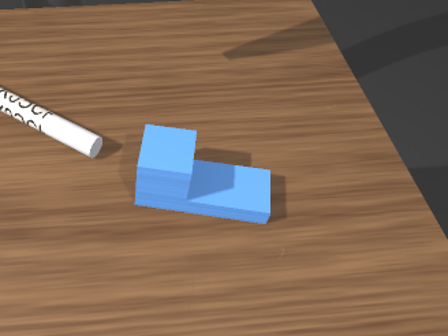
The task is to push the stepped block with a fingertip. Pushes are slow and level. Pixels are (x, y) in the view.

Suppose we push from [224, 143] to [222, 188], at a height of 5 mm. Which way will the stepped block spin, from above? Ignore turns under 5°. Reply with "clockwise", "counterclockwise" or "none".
clockwise
